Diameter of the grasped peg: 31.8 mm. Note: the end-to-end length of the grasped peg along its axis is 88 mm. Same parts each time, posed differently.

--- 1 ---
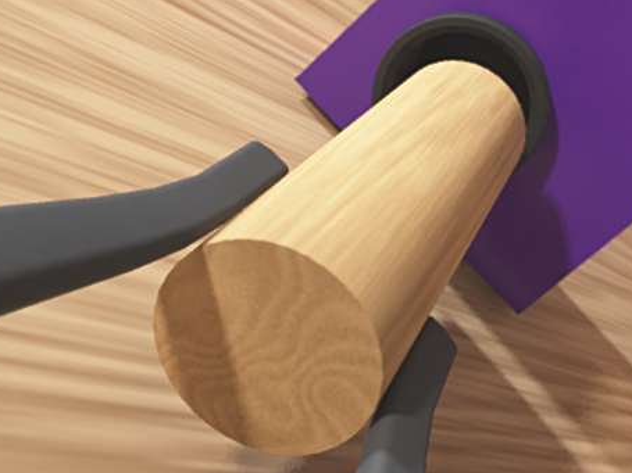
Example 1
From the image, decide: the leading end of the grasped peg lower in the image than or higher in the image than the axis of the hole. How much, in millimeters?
lower, 2 mm

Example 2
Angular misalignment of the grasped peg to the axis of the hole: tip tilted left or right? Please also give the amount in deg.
right, 4°

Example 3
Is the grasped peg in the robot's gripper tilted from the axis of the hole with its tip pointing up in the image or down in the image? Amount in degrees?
up, 4°

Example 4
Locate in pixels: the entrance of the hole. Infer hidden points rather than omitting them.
(458, 104)

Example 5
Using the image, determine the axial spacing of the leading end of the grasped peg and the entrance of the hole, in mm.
13 mm

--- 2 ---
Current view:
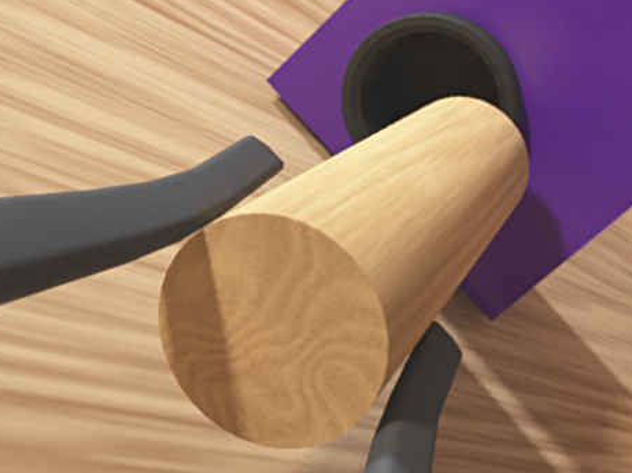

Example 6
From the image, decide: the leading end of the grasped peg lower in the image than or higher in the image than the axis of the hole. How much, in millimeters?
lower, 12 mm

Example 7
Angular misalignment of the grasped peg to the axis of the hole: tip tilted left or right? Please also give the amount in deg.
right, 3°

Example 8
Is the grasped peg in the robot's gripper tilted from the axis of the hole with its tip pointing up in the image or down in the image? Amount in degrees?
down, 2°

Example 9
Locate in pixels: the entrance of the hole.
(427, 104)

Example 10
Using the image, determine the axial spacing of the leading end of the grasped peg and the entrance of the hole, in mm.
9 mm

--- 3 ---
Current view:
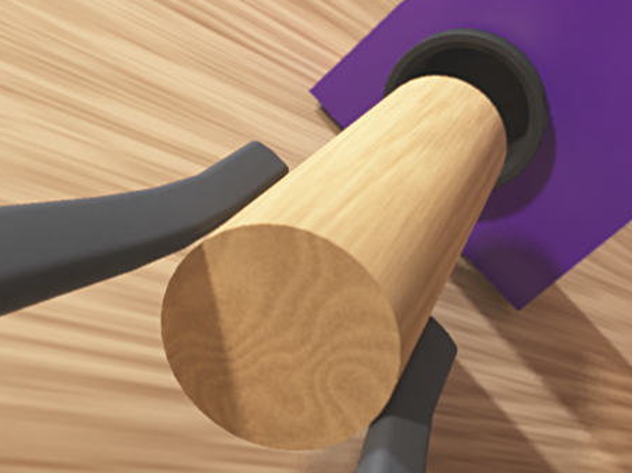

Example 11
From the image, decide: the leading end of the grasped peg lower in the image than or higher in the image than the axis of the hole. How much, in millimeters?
0 mm

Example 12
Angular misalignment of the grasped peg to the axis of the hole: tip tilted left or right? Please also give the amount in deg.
0°

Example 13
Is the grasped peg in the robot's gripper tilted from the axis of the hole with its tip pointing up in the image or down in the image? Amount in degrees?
0°

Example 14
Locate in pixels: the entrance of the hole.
(462, 114)

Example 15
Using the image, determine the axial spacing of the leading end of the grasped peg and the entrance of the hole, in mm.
26 mm

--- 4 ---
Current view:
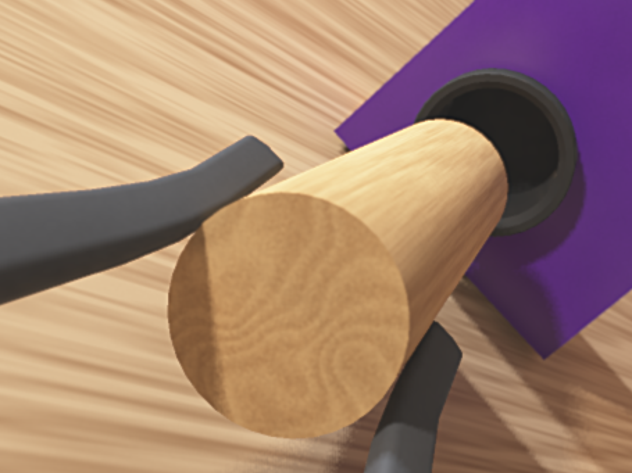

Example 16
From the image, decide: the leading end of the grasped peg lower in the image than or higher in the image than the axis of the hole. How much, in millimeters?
lower, 2 mm

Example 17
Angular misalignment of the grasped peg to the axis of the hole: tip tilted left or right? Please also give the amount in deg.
0°

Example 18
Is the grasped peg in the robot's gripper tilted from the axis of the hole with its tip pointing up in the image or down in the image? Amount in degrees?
down, 6°

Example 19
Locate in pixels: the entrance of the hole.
(490, 156)

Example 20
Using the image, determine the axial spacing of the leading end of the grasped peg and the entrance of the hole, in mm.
22 mm

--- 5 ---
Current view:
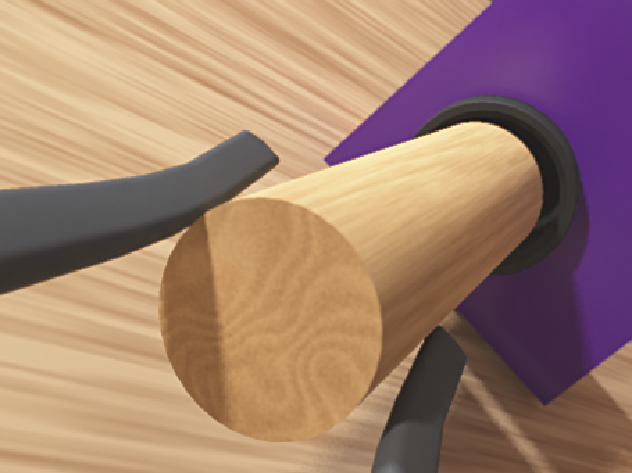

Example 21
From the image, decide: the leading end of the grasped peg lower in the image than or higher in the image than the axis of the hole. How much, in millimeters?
higher, 2 mm

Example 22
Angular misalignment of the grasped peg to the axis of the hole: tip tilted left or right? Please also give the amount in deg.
right, 4°

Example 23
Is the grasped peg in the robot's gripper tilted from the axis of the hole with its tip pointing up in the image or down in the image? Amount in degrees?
down, 6°

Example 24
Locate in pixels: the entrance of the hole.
(486, 189)

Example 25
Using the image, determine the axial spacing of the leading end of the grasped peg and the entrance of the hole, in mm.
7 mm

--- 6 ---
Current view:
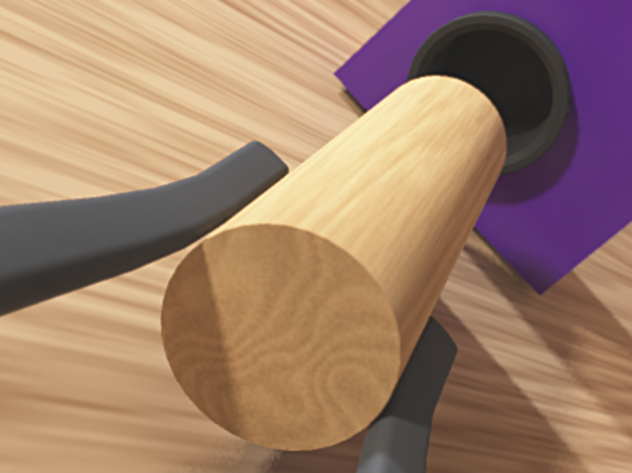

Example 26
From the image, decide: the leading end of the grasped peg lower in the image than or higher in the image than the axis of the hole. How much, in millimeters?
lower, 5 mm

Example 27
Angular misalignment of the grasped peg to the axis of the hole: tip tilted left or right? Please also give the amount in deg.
0°

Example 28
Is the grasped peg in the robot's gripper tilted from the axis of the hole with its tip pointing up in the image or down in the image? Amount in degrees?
up, 1°

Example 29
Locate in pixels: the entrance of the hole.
(486, 96)

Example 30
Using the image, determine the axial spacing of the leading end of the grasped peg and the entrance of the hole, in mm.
29 mm
